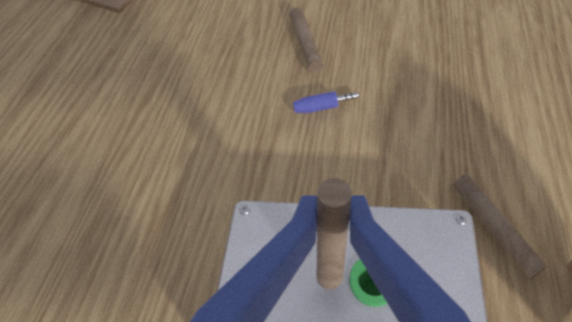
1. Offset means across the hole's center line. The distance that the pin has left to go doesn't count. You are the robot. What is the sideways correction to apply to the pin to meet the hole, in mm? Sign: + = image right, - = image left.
+17.3 mm

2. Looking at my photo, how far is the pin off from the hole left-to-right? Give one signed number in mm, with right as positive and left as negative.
-17.3 mm

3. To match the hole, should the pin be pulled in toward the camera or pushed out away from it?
Pushed out

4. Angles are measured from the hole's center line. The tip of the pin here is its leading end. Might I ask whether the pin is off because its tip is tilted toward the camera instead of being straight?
Yes

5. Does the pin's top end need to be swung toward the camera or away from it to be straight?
The top end needs to be swung toward the camera.

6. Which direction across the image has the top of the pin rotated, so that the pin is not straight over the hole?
Right

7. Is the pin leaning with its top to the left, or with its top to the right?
Top to the right

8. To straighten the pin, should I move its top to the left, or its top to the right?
Top to the left
